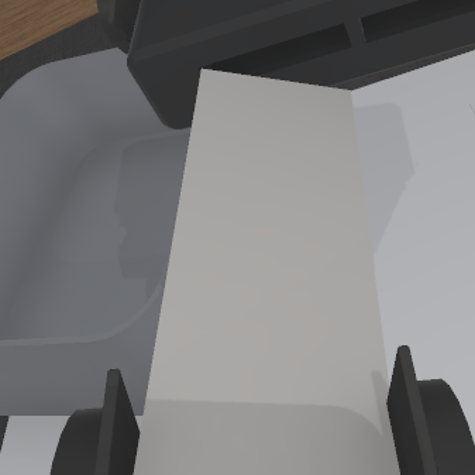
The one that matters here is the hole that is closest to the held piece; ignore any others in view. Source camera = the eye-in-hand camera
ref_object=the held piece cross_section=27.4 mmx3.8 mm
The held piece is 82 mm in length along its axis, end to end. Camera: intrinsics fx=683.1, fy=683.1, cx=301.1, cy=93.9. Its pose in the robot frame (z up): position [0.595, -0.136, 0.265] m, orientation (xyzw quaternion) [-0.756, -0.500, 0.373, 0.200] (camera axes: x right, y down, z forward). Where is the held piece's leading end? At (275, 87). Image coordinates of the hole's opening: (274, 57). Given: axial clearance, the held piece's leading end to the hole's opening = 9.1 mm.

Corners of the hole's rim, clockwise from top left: (197, 67), (343, 23), (352, 47), (209, 90)
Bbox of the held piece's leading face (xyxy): [199, 67, 350, 105]
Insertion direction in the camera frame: [-0.06, -0.63, 0.78]
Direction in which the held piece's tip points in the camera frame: [-0.02, -0.60, 0.80]
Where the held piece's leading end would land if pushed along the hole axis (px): (274, 57)
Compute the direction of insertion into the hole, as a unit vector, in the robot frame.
[-0.99, 0.16, -0.05]
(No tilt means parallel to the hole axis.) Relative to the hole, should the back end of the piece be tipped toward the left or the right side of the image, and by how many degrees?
Toward the right side, 2 degrees
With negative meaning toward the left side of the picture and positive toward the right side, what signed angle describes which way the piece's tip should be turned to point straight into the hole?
-2°
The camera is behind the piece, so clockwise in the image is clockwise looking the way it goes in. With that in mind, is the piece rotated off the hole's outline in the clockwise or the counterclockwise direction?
It's rotated off in the clockwise direction.
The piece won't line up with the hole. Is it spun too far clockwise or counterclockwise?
It's spun 29° too far clockwise.
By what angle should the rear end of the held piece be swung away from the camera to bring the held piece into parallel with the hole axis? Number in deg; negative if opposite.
+2
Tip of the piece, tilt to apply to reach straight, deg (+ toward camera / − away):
2°
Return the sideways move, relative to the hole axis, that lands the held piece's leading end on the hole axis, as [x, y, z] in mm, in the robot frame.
[0.0, 0.1, 0.0]
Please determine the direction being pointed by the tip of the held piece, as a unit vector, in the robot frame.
[-0.98, 0.18, -0.10]
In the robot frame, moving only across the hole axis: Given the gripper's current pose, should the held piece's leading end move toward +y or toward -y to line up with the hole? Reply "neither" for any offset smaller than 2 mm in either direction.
neither
